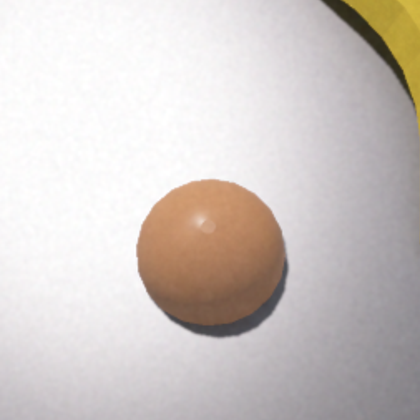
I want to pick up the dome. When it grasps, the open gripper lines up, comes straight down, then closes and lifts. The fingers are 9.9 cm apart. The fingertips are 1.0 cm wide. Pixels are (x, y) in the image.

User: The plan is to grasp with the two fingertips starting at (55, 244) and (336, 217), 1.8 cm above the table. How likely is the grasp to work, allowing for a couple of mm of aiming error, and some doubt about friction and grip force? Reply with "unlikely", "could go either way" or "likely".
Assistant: unlikely
